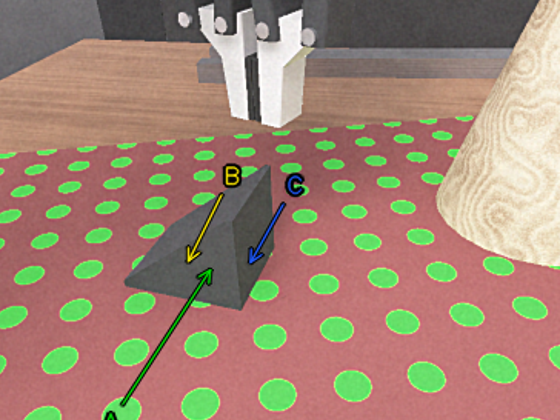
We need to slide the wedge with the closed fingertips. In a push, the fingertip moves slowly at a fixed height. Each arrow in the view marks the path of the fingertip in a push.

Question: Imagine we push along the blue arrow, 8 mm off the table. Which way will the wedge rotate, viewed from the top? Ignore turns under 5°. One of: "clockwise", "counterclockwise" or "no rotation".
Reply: clockwise
